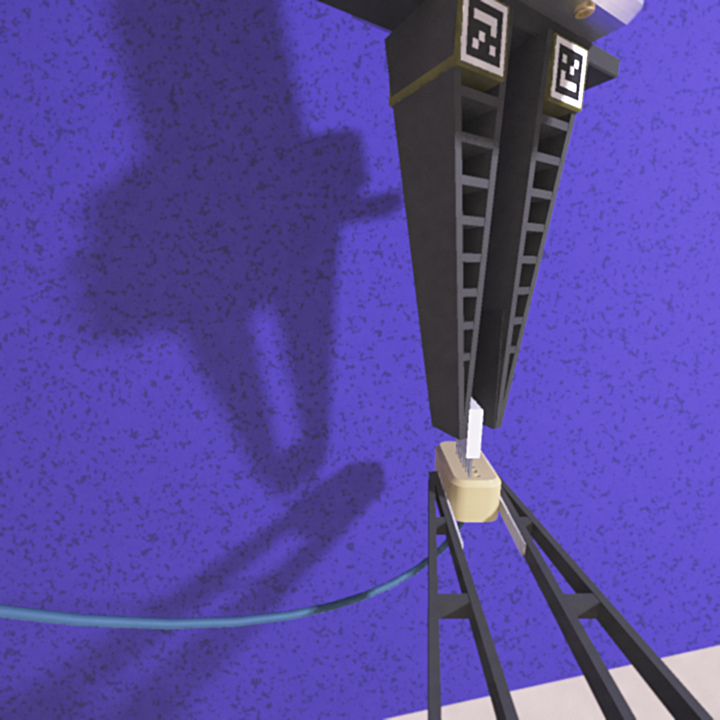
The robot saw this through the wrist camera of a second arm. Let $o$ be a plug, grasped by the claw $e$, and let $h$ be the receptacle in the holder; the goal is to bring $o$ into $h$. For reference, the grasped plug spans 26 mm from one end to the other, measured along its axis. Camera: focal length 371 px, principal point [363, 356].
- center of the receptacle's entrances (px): [470, 464]
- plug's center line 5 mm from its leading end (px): [463, 452]
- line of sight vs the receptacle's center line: 63°
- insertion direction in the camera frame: [0.00, 0.98, 0.21]
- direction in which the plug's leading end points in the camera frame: [0.00, 0.98, 0.21]
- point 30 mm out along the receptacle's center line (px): [475, 392]
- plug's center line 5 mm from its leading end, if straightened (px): [463, 452]
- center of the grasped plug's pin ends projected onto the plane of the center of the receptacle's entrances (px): [462, 473]

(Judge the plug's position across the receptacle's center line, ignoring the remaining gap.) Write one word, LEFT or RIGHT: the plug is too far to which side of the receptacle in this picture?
LEFT

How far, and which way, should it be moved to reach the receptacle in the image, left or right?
3 mm right

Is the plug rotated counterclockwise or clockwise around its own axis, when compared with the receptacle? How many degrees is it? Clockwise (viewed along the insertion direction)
0°

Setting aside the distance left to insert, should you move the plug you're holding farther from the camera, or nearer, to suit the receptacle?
Farther

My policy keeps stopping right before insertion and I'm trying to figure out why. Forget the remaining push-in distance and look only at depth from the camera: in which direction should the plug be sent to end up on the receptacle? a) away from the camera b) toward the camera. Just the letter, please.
a

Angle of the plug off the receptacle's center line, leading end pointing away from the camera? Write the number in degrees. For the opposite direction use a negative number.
0

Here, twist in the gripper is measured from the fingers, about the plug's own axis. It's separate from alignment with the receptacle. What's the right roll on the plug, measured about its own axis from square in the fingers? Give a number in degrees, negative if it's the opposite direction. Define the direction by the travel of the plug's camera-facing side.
-31
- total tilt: 0°
